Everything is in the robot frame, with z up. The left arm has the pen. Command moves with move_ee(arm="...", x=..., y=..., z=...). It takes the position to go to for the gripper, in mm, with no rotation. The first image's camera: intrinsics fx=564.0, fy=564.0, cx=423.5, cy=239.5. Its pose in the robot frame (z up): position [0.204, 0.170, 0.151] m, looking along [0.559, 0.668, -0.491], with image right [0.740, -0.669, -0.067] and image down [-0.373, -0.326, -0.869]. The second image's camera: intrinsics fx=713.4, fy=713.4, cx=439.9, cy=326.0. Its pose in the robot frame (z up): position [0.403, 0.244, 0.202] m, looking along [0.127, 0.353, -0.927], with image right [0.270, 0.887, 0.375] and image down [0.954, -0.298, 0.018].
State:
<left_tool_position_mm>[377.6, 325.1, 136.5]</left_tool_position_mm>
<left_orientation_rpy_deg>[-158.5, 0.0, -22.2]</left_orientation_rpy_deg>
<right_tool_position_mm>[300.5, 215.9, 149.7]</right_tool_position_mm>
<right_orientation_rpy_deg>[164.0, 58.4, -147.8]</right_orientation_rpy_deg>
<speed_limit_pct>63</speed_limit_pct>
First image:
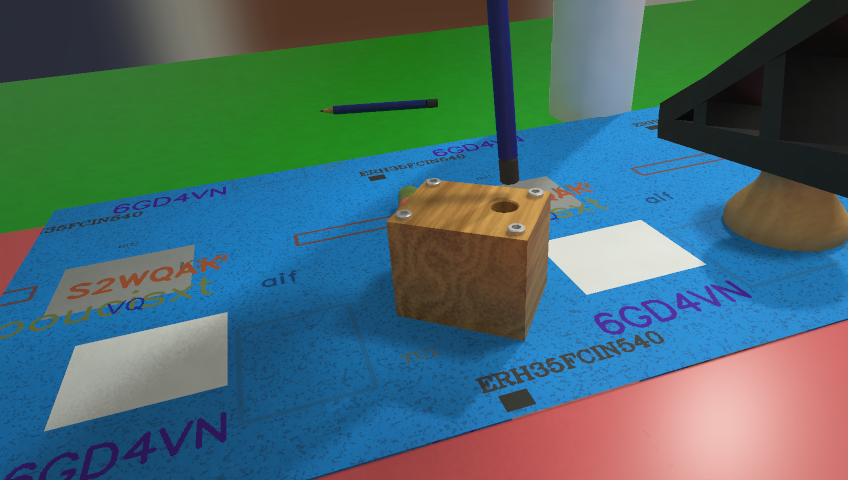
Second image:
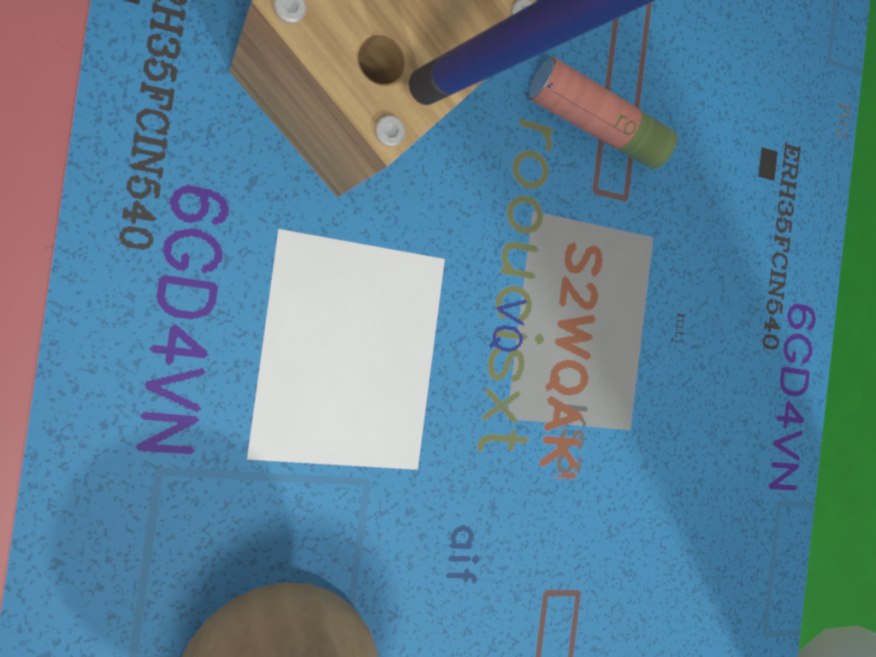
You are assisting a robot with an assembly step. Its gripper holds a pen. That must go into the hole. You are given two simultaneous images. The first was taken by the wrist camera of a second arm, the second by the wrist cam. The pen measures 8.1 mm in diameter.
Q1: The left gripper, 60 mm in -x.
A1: move_ee(arm="left", x=317.6, y=325.1, z=136.5)
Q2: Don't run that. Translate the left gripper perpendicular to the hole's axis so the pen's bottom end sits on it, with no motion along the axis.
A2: move_ee(arm="left", x=368.4, y=320.2, z=136.5)
